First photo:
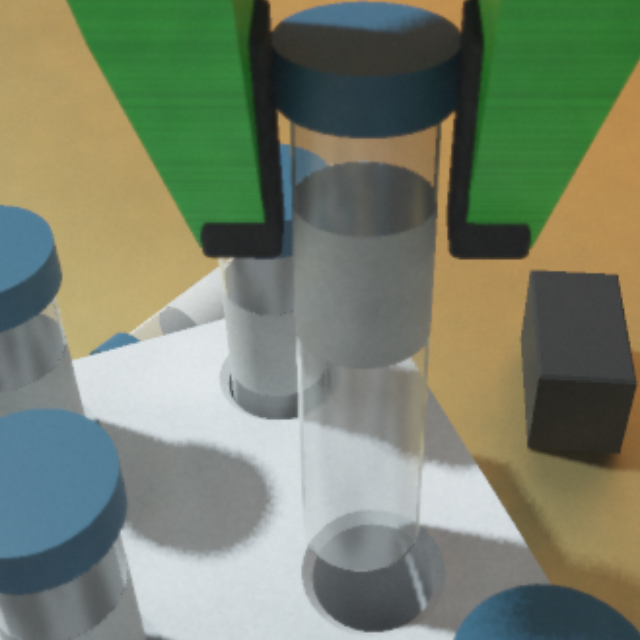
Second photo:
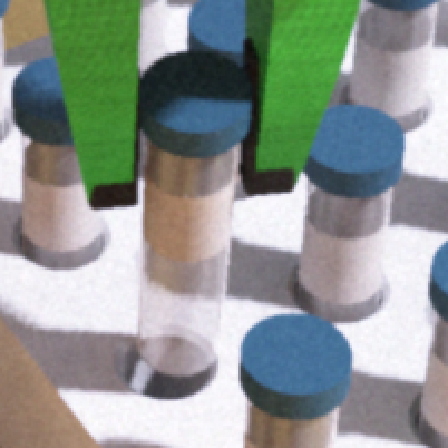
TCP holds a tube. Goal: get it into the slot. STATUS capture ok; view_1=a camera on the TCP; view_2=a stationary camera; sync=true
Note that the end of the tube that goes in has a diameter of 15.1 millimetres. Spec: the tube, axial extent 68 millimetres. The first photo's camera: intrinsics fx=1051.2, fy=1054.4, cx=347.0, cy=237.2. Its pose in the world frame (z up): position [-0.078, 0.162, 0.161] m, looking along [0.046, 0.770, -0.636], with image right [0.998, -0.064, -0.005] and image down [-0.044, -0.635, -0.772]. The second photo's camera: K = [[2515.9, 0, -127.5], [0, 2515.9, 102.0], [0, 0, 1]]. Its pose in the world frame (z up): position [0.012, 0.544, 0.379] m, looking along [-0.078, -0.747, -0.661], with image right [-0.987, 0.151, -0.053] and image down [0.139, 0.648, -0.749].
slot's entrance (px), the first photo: [373, 569]
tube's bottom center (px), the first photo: [360, 528]
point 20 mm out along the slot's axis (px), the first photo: [375, 474]
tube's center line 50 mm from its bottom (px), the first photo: [364, 197]
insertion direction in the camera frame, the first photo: [0.00, 0.77, 0.64]
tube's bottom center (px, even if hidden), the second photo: [178, 345]
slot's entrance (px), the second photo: [166, 362]
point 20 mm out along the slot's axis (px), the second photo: [169, 285]
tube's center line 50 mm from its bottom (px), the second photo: [190, 163]
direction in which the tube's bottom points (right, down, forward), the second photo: [0.05, 0.67, 0.74]
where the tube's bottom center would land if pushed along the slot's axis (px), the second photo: [177, 369]
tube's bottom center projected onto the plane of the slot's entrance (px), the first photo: [360, 557]
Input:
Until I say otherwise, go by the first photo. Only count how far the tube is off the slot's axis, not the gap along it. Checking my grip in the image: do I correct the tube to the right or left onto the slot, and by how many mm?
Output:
Right, 2 mm
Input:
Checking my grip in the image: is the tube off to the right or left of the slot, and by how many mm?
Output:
Left, 2 mm
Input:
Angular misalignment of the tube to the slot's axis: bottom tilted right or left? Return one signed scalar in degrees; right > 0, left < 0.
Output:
-0.2
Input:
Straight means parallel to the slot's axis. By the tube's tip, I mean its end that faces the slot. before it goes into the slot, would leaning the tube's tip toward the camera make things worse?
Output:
yes
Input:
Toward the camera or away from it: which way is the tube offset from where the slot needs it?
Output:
Away
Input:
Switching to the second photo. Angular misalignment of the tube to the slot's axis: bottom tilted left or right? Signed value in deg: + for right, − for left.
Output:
-1.0
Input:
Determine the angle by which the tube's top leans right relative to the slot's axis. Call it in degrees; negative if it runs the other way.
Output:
1.0
